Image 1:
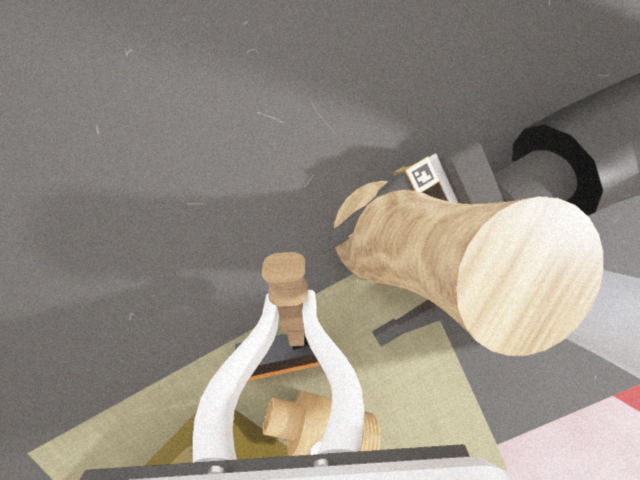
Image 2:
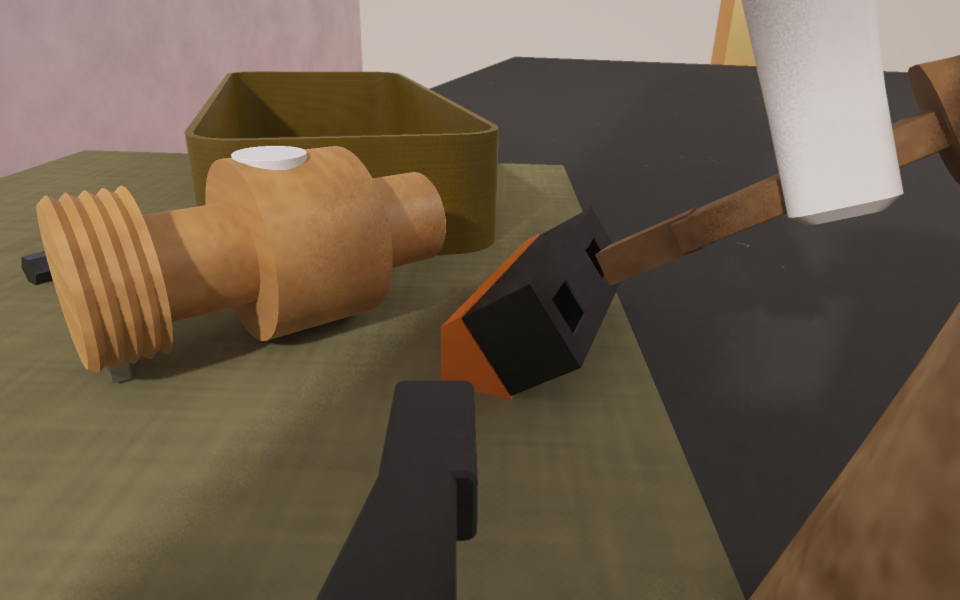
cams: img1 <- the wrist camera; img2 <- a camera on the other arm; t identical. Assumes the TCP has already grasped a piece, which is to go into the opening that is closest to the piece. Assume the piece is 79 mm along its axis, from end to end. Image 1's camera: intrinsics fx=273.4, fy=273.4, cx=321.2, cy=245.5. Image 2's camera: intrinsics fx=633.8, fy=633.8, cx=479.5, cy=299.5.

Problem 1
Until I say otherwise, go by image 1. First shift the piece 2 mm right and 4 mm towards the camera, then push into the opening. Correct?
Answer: No. That move goes the wrong way. Swing the piece's back end 2.7° towards the camera, pivoting on its leading end. Turn it 8.9° counterclockwise, as seen from its back end. Move the piece 2 mm right and 4 mm away from the camera. Then guide it straight in.

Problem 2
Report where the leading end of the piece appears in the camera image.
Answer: [297, 341]

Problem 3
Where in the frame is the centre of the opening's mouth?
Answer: [299, 342]

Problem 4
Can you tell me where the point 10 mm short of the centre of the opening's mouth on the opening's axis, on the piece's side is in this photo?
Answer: [298, 336]

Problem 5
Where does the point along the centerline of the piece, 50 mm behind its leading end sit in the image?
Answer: [289, 299]

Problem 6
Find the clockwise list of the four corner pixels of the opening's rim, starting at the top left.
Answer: [291, 338], [306, 335], [308, 346], [293, 349]

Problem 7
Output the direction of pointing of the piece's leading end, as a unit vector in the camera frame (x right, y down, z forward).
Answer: [0.03, 0.73, 0.68]

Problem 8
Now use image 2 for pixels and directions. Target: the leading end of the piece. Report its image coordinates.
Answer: [608, 265]

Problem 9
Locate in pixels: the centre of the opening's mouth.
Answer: [570, 306]

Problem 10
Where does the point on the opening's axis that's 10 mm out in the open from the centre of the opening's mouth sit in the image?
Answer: [610, 287]

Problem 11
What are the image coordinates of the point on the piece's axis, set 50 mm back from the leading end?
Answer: [875, 152]

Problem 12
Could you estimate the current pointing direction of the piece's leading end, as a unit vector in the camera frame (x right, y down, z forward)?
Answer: [-0.79, 0.35, 0.50]

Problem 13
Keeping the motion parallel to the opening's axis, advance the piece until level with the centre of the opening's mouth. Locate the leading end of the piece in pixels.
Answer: [561, 288]

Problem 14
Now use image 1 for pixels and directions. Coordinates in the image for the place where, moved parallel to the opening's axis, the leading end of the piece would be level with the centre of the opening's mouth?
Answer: [298, 348]

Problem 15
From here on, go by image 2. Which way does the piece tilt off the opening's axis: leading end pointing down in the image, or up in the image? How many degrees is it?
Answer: Up, 3.0°

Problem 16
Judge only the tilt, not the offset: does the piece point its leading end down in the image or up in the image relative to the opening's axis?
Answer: Up
